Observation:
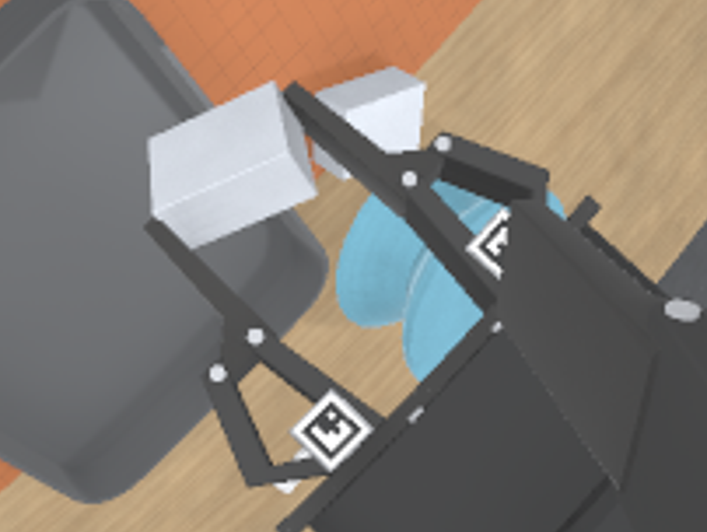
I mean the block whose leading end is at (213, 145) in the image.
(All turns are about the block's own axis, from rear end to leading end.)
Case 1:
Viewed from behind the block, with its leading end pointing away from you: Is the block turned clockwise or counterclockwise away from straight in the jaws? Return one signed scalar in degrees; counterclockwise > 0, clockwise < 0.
31
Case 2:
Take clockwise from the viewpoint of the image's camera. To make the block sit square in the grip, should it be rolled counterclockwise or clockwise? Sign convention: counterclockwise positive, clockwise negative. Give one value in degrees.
31
